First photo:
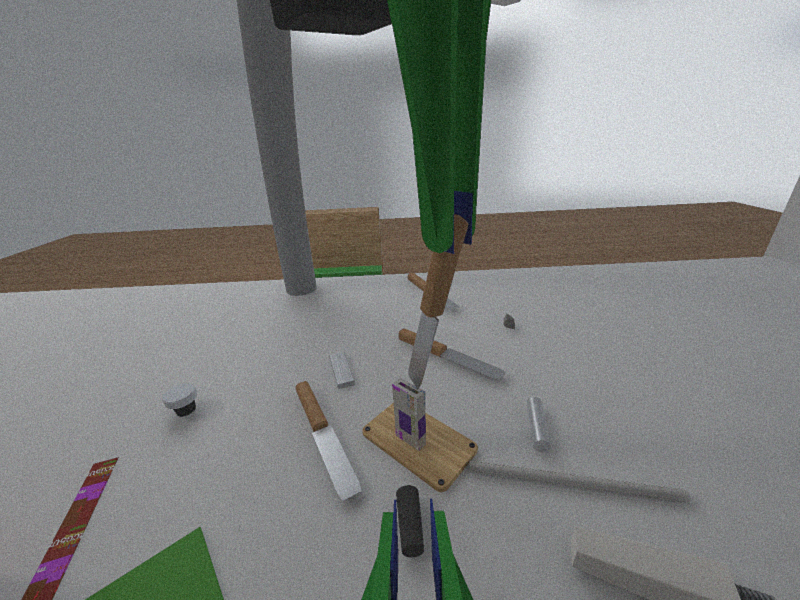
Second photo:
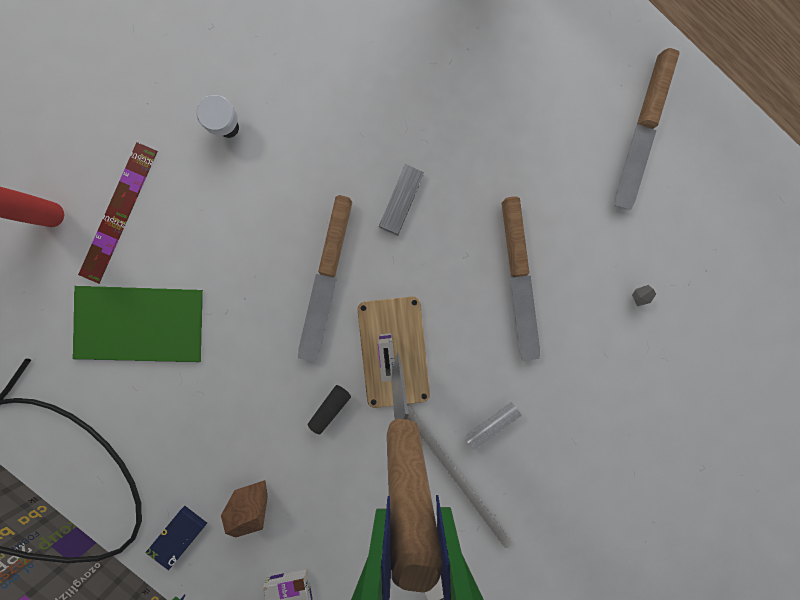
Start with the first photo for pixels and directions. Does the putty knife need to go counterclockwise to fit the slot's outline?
Yes
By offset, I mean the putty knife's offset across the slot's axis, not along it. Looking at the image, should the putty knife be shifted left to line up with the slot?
Yes
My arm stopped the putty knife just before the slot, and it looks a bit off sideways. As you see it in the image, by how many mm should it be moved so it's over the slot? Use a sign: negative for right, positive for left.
+4.2 mm
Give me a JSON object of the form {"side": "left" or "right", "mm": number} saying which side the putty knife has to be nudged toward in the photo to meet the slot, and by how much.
{"side": "left", "mm": 4.2}
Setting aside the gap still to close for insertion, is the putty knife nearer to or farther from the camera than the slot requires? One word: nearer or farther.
farther
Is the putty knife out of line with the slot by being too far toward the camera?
No
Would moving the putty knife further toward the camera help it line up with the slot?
Yes
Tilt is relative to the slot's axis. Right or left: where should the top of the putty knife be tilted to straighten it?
left
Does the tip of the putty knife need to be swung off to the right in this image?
Yes.
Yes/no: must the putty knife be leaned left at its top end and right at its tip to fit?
yes
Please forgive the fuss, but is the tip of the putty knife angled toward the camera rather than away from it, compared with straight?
No
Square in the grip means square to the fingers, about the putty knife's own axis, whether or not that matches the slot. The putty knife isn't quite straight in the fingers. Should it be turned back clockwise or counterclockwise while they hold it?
It should be turned back counterclockwise, 16 degrees.
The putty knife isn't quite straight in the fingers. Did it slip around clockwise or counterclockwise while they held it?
It slipped around clockwise, 16 degrees.
